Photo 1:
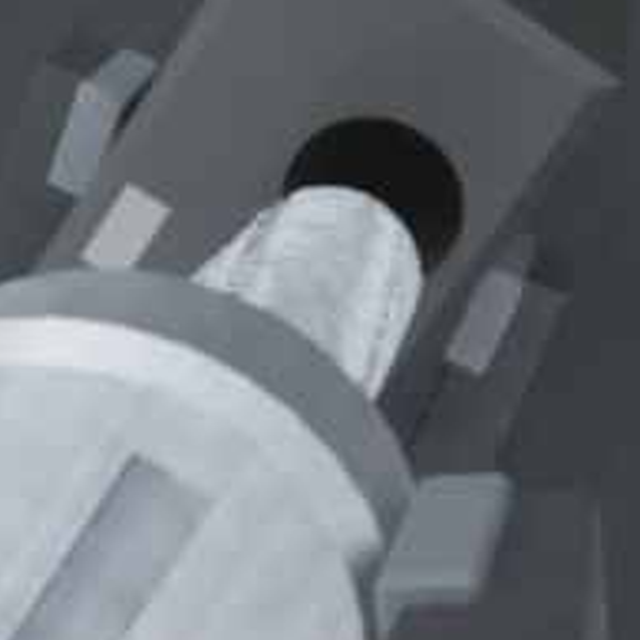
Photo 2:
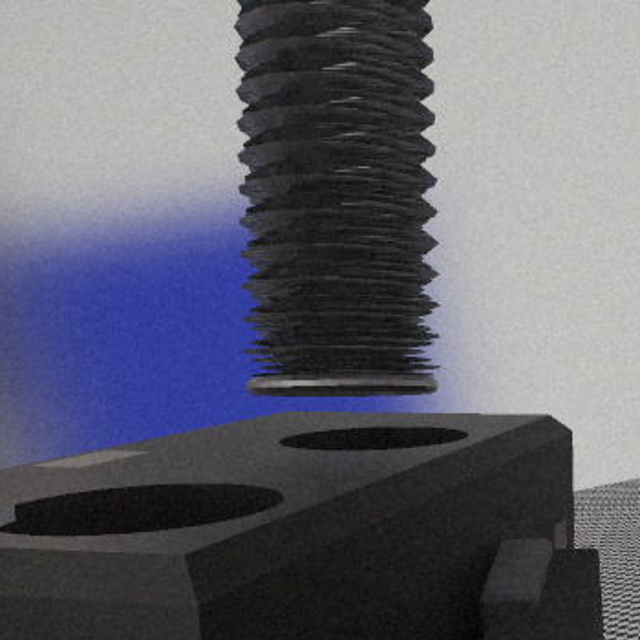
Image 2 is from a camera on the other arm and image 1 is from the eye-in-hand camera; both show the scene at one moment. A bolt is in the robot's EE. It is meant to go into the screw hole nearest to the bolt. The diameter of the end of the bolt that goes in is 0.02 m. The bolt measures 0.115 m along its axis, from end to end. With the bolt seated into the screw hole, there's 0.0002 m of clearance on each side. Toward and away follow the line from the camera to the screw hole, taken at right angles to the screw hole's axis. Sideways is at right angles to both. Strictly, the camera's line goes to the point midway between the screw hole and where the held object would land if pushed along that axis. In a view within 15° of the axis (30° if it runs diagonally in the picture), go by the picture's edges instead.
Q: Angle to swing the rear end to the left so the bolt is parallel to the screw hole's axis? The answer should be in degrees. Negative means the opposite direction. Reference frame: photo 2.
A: 1

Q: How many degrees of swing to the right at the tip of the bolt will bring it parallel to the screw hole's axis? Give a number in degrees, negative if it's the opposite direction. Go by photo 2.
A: 1

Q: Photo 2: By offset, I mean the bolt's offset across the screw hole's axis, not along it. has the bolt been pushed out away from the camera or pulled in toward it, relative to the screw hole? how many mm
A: pulled in toward the camera, 6.7 mm

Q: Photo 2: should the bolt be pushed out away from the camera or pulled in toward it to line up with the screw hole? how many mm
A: pushed out away from the camera, 6.7 mm

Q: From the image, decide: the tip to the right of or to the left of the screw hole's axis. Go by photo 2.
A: Left

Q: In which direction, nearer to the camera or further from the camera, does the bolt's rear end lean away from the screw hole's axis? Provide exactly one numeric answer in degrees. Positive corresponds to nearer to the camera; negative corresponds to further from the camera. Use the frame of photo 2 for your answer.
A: -7

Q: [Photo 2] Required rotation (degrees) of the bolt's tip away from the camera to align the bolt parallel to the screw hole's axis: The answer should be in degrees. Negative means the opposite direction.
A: 7

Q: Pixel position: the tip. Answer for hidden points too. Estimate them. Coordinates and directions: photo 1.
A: (332, 271)

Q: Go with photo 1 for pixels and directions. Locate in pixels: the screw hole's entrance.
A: (373, 205)

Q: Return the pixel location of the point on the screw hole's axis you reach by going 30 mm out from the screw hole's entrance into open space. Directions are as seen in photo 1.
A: (328, 284)

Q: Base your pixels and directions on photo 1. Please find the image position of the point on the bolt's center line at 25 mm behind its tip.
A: (298, 318)

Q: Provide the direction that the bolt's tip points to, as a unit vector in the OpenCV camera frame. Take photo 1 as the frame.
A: [-0.10, -0.21, 0.97]

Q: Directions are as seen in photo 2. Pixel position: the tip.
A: (344, 394)

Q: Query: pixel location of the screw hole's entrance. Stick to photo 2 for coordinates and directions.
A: (375, 437)

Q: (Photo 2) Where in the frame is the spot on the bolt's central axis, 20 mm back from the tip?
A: (340, 201)

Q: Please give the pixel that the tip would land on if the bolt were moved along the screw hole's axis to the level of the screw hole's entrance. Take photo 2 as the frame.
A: (347, 446)

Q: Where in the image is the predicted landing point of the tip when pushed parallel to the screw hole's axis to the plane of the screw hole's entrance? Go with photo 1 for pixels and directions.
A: (340, 257)
